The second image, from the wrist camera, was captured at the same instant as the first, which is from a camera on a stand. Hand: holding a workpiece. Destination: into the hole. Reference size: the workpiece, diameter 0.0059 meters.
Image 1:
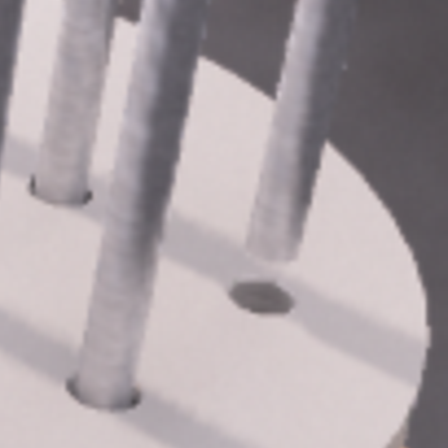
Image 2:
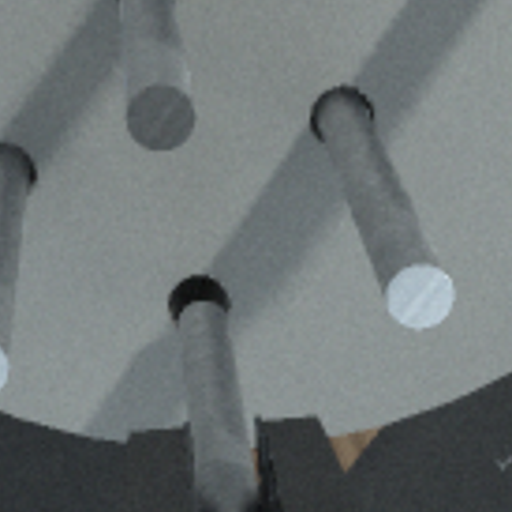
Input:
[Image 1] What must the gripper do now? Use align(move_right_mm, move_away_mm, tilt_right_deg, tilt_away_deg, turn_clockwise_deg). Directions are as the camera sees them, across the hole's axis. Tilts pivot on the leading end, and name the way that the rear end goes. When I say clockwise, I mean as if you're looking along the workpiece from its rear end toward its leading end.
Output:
align(0.1, -0.2, 0, 0, 0)
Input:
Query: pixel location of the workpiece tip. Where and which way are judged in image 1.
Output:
(271, 248)
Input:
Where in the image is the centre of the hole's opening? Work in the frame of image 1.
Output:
(262, 296)
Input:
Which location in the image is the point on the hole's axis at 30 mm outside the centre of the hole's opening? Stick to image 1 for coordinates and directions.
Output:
(319, 42)
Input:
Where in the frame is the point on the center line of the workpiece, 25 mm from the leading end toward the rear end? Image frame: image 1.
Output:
(320, 34)
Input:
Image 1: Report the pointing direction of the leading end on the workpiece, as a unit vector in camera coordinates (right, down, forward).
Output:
[-0.17, 0.77, 0.61]
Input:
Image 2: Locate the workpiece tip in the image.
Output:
(203, 325)
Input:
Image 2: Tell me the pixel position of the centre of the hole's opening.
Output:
(198, 306)
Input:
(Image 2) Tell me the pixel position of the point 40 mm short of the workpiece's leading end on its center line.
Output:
(227, 498)
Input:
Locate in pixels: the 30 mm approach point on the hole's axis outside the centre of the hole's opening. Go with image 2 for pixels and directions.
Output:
(214, 421)
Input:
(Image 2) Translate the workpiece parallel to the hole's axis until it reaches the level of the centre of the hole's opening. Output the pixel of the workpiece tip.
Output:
(200, 305)
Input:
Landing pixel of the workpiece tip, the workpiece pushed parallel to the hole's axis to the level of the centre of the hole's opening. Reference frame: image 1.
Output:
(261, 295)
